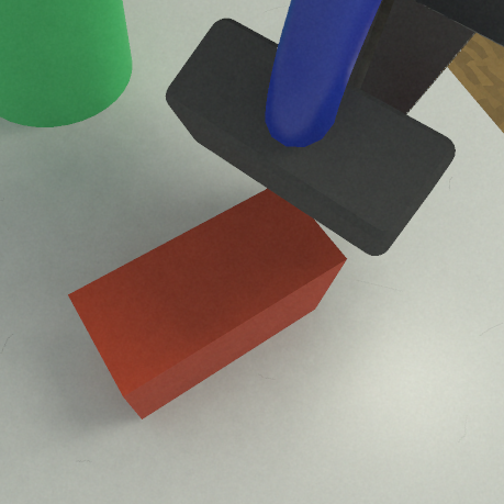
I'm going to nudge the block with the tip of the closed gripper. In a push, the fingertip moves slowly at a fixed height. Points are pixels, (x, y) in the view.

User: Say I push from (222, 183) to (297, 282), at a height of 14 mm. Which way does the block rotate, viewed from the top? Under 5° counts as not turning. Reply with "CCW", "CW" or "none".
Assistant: CW
